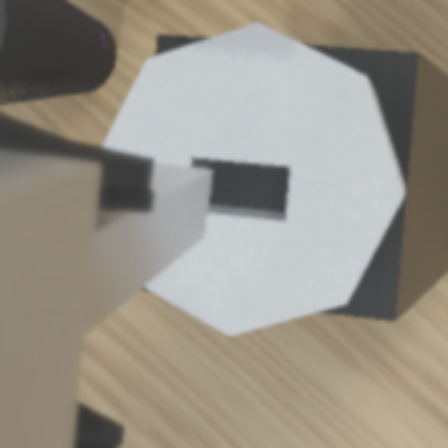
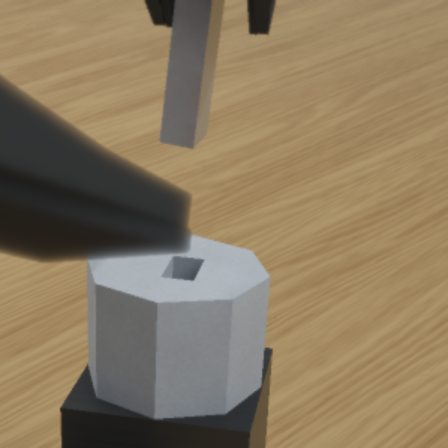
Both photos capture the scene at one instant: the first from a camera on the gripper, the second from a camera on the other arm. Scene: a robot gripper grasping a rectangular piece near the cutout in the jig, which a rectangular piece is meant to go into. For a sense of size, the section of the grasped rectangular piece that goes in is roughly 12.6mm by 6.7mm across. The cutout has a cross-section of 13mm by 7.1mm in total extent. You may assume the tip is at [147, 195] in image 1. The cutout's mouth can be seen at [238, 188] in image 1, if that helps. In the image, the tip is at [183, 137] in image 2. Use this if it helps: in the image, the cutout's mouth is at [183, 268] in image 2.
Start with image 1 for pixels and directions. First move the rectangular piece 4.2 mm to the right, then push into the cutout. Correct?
No. Tilt the rectangular piece's tail end 5 degrees toward the top of the picture, pivoting on its tip. Roll it 2 degrees anticlockwise, as seen from its tail end. Then make that move, and push it straight in.
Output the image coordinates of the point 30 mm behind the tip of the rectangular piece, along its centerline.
[29, 252]
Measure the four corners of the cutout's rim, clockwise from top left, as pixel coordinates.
[191, 156], [291, 166], [286, 221], [186, 211]
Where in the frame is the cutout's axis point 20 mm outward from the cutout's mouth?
[206, 196]
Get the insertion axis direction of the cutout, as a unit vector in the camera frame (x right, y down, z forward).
[0.19, 0.03, 0.98]
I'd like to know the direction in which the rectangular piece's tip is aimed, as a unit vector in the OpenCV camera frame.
[0.19, -0.05, 0.98]
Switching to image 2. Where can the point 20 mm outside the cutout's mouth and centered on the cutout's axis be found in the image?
[186, 176]
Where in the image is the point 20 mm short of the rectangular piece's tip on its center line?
[196, 32]
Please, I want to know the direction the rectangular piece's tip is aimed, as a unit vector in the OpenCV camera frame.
[-0.14, 0.85, 0.50]
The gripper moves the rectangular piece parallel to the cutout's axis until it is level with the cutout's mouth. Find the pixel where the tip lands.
[178, 275]
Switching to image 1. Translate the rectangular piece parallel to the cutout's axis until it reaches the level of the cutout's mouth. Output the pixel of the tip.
[206, 184]
